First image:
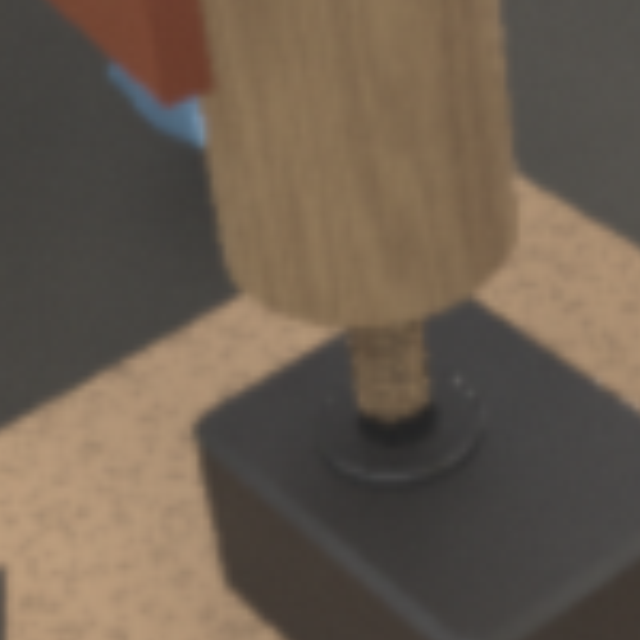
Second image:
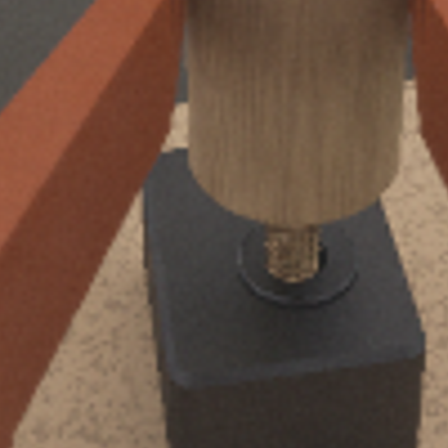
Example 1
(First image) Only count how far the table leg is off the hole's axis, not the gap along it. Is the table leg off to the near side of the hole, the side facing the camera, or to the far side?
far

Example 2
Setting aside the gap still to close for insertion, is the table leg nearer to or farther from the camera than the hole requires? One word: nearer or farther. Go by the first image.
farther
